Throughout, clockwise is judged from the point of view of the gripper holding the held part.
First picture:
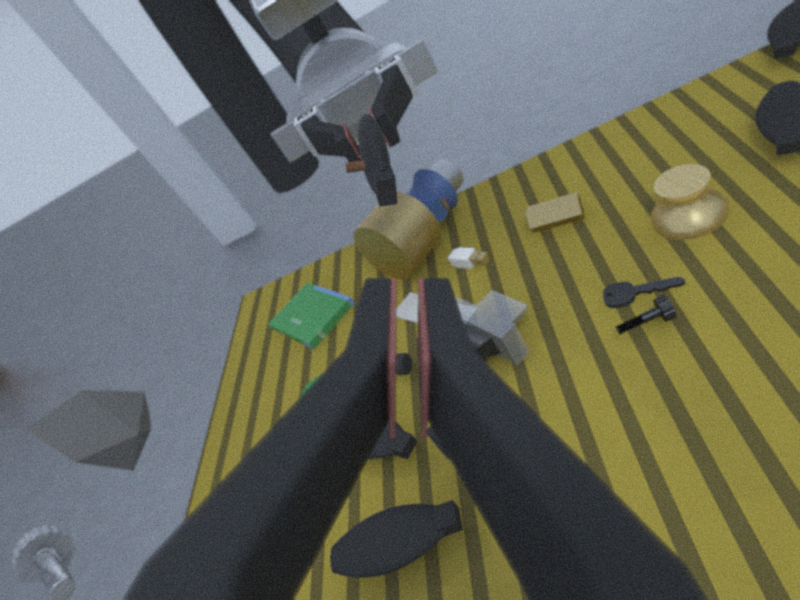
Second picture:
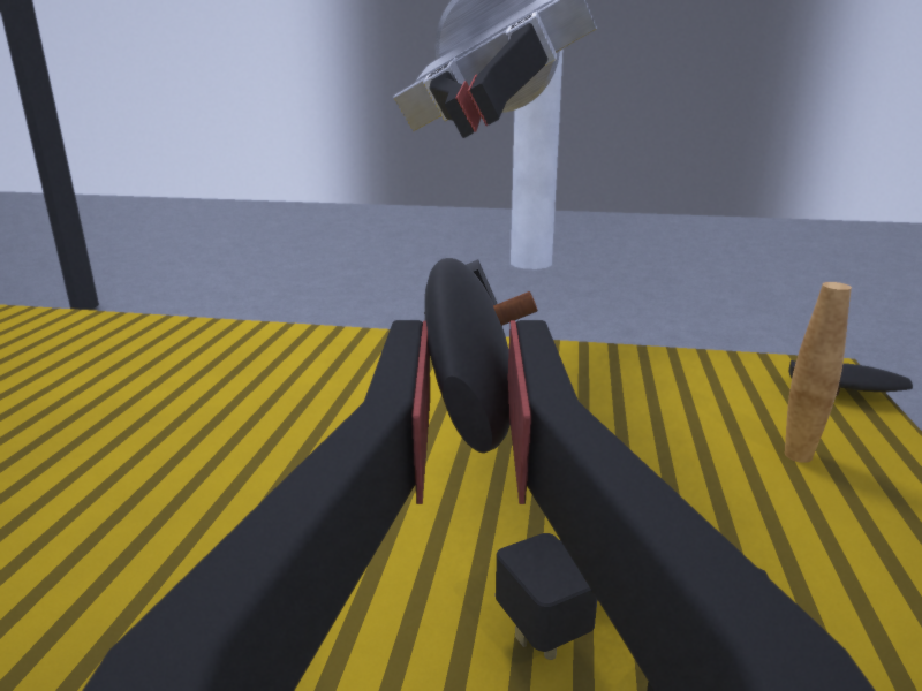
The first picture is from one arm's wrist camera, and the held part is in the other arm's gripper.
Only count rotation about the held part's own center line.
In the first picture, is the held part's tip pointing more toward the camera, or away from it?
toward
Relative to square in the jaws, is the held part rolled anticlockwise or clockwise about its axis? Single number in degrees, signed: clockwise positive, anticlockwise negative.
-24
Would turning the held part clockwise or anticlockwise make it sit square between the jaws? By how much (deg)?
clockwise, 24 degrees
